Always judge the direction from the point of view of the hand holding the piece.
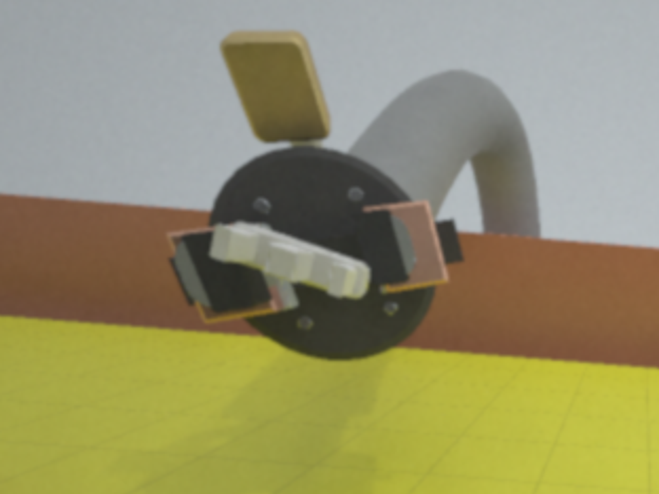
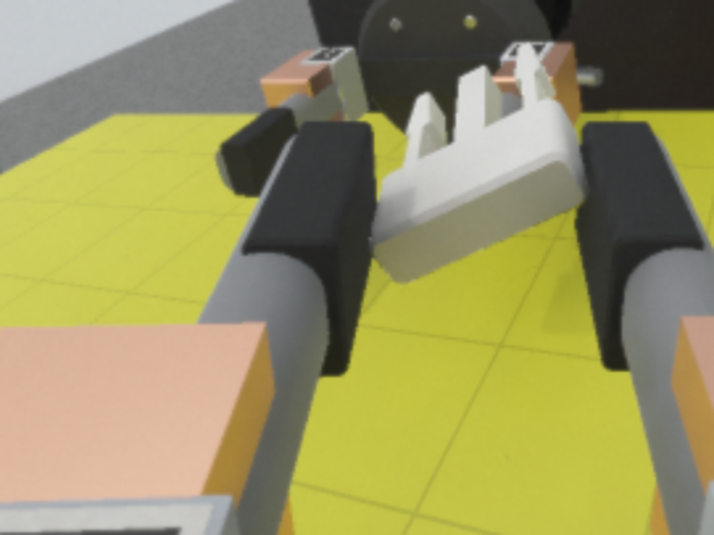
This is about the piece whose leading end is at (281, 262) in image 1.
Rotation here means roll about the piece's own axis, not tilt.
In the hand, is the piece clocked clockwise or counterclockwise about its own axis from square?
counterclockwise
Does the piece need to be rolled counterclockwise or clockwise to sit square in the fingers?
clockwise
